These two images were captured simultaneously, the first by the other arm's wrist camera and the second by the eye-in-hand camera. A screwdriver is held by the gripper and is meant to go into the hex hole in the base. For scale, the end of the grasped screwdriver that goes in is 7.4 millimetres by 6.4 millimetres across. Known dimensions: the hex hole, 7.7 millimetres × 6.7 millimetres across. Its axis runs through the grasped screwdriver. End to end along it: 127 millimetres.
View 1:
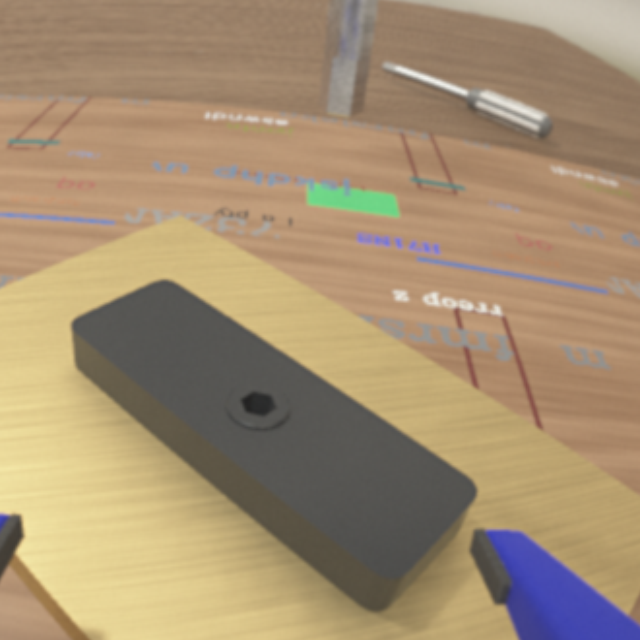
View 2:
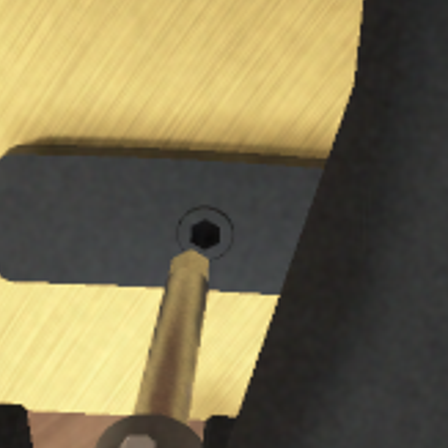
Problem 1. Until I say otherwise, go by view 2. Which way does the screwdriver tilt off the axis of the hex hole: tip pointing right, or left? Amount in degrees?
1 degree left
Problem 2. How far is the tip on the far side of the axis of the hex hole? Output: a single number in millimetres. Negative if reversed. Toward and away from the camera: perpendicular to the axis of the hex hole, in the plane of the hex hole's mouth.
-11.1
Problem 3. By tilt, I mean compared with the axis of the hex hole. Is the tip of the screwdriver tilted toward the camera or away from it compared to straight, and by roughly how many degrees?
Toward the camera, 2°
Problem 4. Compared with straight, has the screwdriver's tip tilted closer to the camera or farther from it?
Closer to the camera.
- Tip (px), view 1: (340, 110)
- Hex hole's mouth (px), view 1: (258, 403)
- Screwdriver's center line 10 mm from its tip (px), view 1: (347, 53)
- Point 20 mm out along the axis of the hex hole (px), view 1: (268, 324)
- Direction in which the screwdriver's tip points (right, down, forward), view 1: [-0.04, 0.73, 0.69]
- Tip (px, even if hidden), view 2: (190, 267)
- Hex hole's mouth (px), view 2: (205, 234)
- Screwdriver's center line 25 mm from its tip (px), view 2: (180, 321)
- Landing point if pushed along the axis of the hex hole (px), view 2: (209, 188)
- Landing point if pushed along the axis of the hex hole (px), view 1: (296, 381)
